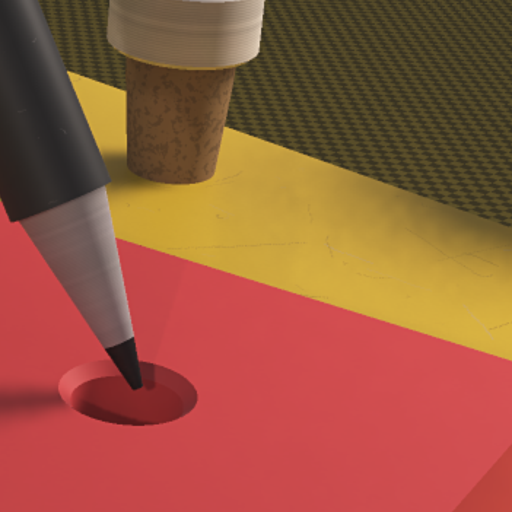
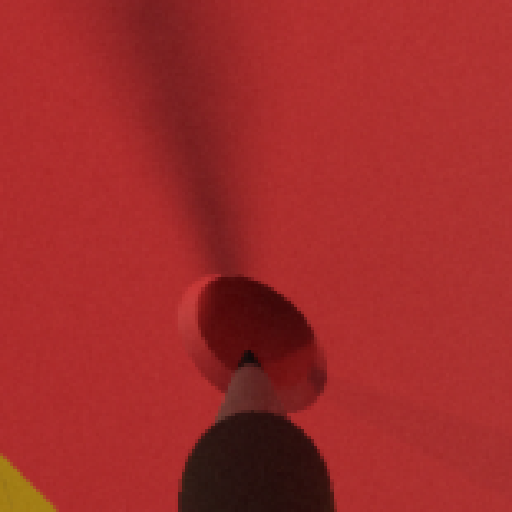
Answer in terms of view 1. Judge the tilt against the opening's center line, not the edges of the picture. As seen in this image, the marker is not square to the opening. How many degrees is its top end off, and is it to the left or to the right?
27.5 degrees, to the left
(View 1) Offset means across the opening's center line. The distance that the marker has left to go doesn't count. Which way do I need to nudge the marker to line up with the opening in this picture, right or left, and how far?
Left, 1.1 mm
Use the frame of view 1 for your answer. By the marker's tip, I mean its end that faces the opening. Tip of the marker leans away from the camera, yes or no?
No
